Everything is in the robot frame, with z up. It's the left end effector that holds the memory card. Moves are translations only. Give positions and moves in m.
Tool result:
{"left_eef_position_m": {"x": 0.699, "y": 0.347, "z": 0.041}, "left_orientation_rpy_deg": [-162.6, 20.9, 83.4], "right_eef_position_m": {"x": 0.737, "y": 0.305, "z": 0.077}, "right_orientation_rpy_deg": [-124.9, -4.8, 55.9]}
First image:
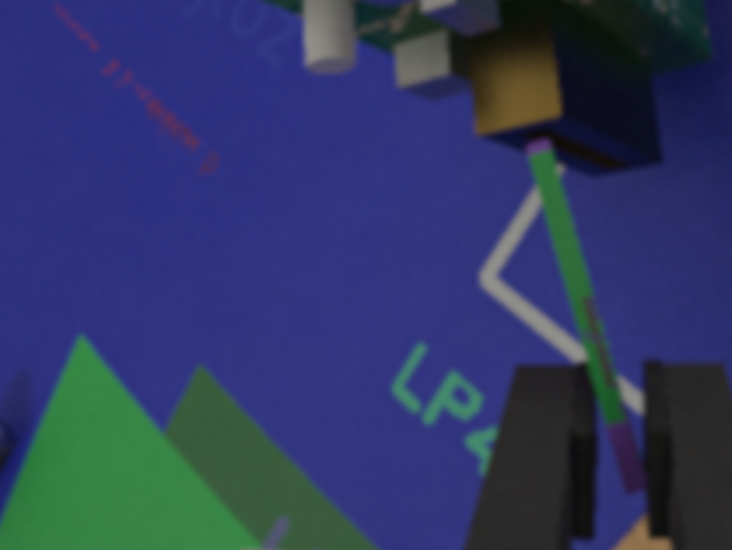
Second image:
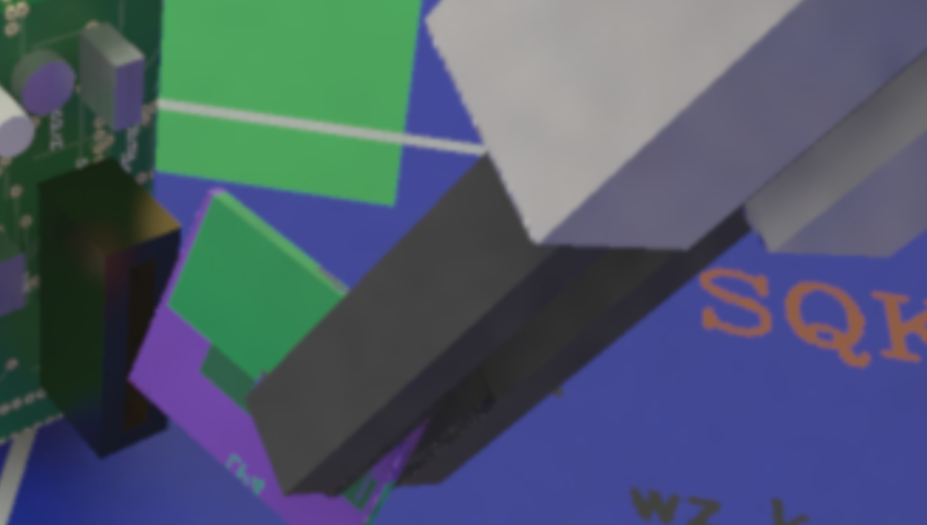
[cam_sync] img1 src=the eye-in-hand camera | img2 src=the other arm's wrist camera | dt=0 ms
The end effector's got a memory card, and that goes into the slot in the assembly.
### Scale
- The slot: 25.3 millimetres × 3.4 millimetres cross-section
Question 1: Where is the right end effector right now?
{"x": 0.737, "y": 0.305, "z": 0.077}

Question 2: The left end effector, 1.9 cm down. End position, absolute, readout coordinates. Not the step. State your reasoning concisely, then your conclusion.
Now at {"x": 0.699, "y": 0.347, "z": 0.041}
Move by {"x": 0.000, "y": 0.000, "z": -0.019}
x: 0.699 + 0.000 = 0.699
y: 0.347 + 0.000 = 0.347
z: 0.041 - 0.019 = 0.022
Final answer: {"x": 0.699, "y": 0.347, "z": 0.022}
